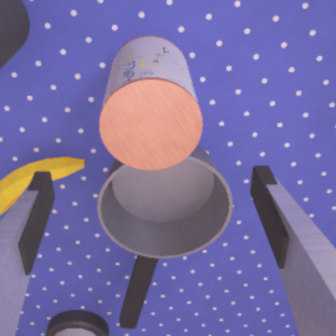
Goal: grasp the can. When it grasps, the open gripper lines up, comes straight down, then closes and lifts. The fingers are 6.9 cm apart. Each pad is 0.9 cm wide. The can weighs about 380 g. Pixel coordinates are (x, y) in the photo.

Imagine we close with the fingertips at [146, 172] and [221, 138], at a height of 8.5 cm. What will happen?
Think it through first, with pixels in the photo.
Way in: clear.
Between the pads: nothing. They close 0.8 cm to the side of it.
Answer: The fingers miss it, and close on air.
